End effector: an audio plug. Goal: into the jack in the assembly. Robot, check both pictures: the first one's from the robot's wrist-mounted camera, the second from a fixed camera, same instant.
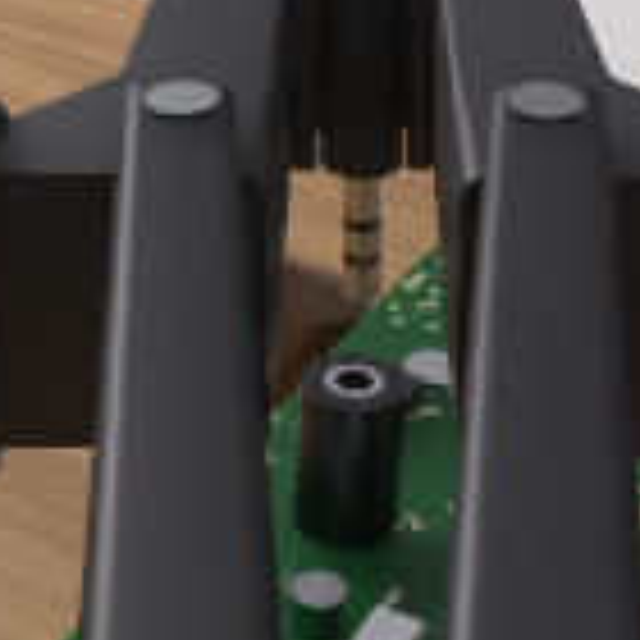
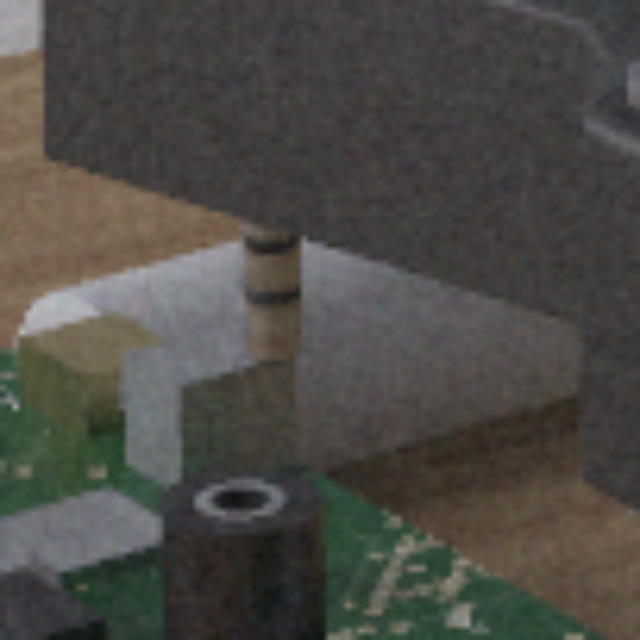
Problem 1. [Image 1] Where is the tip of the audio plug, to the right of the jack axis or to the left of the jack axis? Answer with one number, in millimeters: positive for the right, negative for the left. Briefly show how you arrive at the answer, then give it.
Tip at (362, 297), jack at (354, 381)
Gap along the axis ≈ 10.2 mm
Pushed straight in, it lands at (355, 396)
Its miss has a component of 1.9 px to the right
Scale that way ≈ 10.87 px/mm
Offset = 1.9 / 10.87 = 0.2 mm
Answer: 0.2
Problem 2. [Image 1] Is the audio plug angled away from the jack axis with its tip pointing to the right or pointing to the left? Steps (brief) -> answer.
Tip at (362, 297)
20 mm back along its center line: (362, 96)
If it were straight, that would be at (376, 91)
The difference has a component of 14.0 px to the left
At about 11.68 px/mm, that's 14.0 / 11.68 = 1.2 mm
Its tail end leans asin(1.2 / 20) = 3° that way, so its tip points to the right
Answer: right
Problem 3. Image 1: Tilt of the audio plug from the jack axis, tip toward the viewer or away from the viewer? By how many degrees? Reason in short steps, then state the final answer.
If it were straight, the audio plug would be seen about 61° from end-on
It's seen about 58° from end-on
Its tail end leans 61 - 58 = 3° toward the viewer, so its tip points away from the viewer
Answer: 3 degrees away
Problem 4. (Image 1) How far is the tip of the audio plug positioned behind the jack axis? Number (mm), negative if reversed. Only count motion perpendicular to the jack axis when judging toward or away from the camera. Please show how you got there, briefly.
Image 1: tip at (362, 297), jack at (354, 381)
Image 2: tip at (273, 355), jack at (240, 500)
Let g be the gap along the axis, d the offset away from image 1's camera, and s the offset to the right in image 1
s ≈ 0.2 mm
In image 1 it looks 7.3 mm out along the axis: 0.85 g + 0.52 d = 7.3
In image 2 it looks 2.2 mm across the axis (right is positive): -0.81 d + 0.59 s = 2.2
Solving: g = 10.2 mm, d = -2.6 mm
Answer: -2.6
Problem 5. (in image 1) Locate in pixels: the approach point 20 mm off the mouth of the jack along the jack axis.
(368, 185)
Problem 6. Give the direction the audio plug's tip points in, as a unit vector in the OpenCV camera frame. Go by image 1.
[0.02, 0.93, 0.37]
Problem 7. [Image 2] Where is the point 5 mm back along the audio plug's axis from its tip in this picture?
(272, 281)
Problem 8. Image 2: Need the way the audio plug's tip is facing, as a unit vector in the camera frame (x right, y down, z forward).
[0.00, 0.89, 0.45]
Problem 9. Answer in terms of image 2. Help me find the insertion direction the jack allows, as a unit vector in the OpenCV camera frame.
[0.02, 0.93, 0.37]
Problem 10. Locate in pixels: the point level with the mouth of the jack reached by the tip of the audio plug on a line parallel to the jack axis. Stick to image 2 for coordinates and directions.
(278, 508)
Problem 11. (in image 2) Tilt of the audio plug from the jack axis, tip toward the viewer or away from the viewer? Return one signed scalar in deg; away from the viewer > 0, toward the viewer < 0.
5
